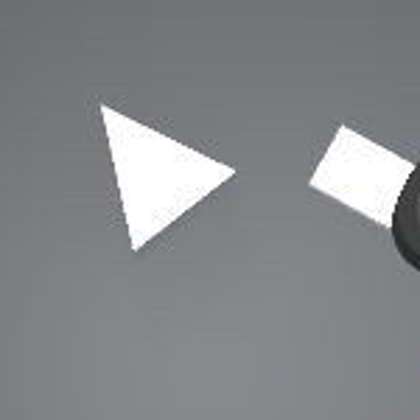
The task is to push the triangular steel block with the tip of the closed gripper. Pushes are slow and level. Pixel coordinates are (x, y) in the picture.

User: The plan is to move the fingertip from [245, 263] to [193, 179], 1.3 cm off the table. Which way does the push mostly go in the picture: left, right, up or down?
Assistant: up

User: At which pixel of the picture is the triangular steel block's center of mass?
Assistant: [158, 182]

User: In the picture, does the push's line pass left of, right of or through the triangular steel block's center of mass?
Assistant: Right of it

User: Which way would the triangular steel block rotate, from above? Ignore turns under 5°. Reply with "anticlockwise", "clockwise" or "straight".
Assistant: anticlockwise
